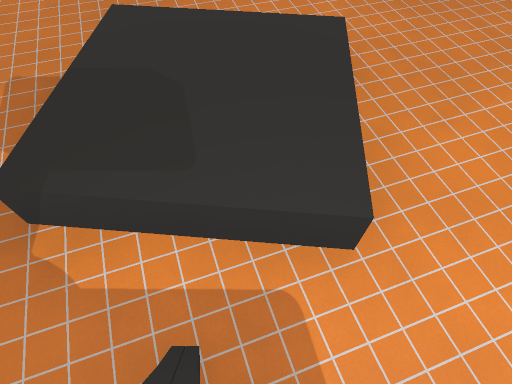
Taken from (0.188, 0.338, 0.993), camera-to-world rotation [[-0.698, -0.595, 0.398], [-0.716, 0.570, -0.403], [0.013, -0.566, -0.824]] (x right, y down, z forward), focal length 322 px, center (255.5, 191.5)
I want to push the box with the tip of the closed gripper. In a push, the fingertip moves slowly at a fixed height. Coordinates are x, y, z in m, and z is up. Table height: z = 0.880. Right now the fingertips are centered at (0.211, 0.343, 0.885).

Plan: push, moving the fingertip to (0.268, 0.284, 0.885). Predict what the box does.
It slides along with almost no turn.

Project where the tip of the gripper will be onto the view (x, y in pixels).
(214, 152)

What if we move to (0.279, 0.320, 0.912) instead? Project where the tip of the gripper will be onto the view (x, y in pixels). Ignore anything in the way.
(104, 138)
